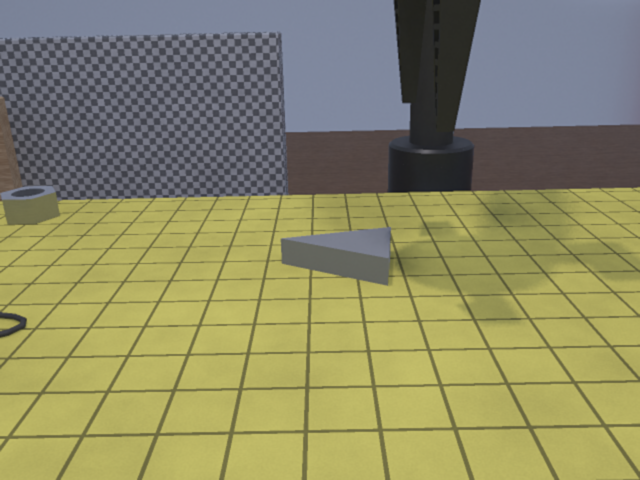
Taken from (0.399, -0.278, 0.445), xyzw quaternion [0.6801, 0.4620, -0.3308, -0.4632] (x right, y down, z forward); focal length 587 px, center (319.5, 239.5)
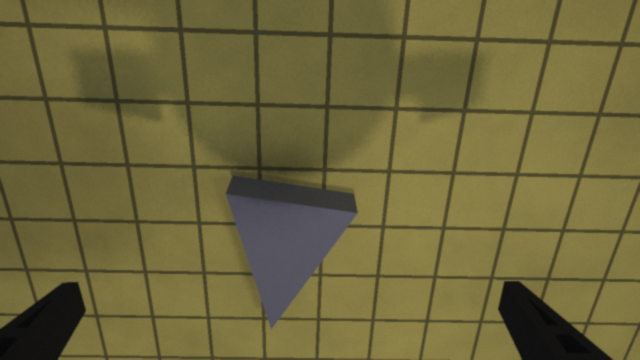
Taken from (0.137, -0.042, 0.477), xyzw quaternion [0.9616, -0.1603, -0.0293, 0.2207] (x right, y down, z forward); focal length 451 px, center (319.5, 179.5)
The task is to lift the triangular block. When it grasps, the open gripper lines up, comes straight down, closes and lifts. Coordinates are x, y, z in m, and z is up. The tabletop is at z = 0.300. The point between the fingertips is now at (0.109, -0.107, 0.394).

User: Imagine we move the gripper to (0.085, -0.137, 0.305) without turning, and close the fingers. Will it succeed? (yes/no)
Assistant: yes
